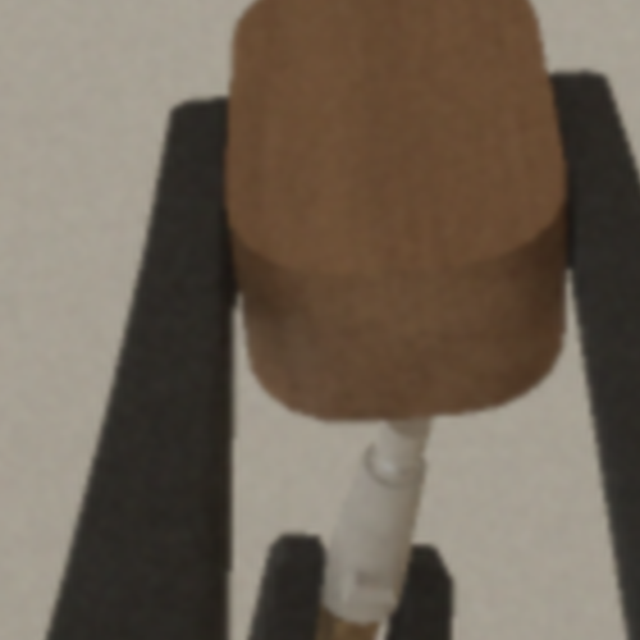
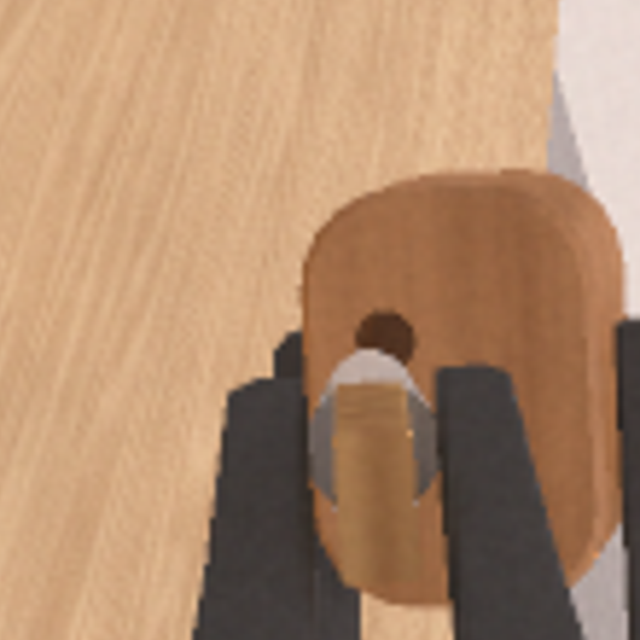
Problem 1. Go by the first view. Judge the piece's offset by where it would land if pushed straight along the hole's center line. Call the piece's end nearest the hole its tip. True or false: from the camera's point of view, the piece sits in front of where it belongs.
False

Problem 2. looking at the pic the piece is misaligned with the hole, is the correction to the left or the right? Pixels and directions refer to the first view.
to the right

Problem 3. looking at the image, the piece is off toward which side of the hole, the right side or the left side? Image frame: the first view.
the left side

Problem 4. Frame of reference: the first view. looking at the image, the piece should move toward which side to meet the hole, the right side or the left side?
the right side

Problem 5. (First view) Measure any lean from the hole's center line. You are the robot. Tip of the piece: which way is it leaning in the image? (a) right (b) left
a

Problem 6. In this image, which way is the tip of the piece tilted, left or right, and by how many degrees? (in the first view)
Right, 15 degrees

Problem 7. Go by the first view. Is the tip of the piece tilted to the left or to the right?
The tip is tilted to the right.

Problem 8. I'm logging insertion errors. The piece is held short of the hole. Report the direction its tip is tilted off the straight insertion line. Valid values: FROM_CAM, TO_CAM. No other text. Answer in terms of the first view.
FROM_CAM

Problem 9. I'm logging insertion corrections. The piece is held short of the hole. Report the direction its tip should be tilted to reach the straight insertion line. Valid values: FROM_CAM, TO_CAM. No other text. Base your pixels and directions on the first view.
TO_CAM

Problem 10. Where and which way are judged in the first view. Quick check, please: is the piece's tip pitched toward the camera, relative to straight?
No
